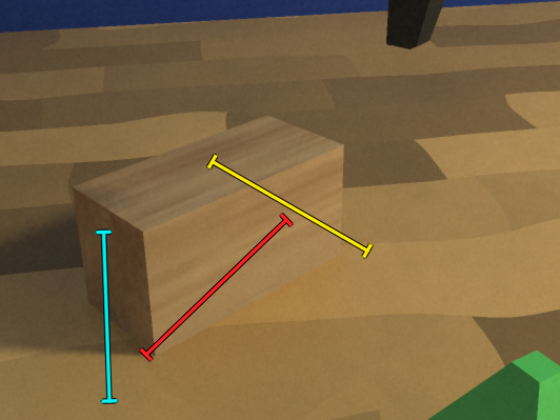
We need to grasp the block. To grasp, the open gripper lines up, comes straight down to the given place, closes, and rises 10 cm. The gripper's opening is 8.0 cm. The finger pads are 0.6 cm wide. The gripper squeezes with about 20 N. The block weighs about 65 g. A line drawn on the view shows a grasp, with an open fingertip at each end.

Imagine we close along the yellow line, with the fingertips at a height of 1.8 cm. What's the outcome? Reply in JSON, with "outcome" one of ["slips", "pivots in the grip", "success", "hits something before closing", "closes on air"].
{"outcome": "success"}
